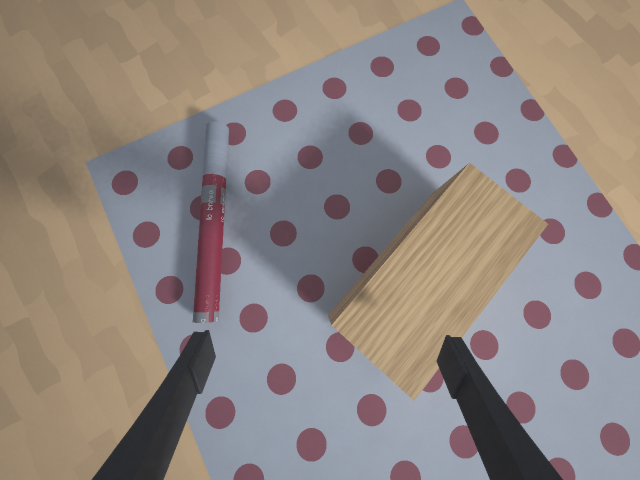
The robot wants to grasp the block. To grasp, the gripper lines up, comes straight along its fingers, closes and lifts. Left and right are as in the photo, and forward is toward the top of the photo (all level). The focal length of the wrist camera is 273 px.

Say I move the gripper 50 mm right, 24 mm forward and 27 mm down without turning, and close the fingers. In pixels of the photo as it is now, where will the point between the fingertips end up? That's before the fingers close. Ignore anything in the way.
[417, 287]

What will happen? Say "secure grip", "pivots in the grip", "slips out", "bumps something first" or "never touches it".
slips out

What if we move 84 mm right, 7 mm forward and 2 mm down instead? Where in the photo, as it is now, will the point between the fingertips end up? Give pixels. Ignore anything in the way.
[517, 327]
